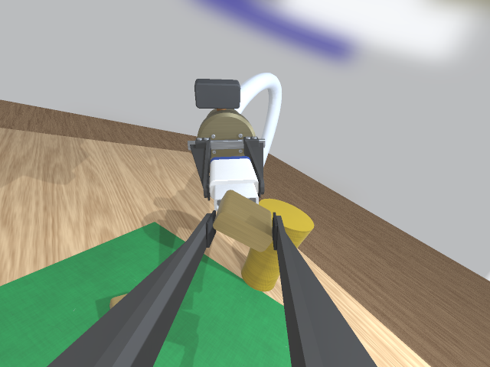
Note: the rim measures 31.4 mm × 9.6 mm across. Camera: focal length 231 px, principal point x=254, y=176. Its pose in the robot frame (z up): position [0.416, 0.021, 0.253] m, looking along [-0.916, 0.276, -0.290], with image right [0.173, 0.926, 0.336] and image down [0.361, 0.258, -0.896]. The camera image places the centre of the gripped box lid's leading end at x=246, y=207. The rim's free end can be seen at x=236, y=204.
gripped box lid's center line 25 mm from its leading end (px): x=243, y=229
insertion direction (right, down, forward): [-0.15, -0.42, 0.90]
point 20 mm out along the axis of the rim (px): x=239, y=221
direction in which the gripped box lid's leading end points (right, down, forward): [0.03, -0.40, 0.92]
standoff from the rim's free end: 3 mm
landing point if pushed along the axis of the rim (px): x=245, y=205
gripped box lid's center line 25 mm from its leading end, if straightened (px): x=251, y=230
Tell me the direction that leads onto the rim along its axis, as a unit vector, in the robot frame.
[-1.00, 0.00, 0.07]
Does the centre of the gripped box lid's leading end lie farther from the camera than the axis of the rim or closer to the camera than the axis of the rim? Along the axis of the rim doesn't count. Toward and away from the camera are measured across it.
farther
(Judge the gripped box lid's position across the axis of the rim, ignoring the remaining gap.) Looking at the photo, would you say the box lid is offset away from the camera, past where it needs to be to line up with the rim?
Yes
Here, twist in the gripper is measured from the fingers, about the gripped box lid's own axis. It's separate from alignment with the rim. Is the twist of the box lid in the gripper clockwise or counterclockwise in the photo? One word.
clockwise
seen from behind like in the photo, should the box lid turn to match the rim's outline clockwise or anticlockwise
anticlockwise
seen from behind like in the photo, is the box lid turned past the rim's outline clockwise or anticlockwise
clockwise
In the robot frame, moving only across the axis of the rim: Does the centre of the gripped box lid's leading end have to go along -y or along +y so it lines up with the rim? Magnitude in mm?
-y, 6 mm
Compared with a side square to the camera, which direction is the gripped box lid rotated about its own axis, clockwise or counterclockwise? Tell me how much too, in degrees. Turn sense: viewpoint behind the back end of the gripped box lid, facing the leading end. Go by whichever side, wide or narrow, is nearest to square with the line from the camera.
clockwise, 25°
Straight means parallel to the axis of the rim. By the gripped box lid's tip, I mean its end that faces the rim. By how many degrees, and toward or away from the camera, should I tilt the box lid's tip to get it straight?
3 degrees, toward the camera.
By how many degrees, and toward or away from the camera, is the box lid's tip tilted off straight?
3 degrees, away from the camera.
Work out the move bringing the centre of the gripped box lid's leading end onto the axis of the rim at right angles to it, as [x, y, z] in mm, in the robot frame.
[-0.1, -6.3, -1.0]
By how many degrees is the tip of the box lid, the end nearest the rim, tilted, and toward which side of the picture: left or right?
10° to the right
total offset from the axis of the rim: 6 mm
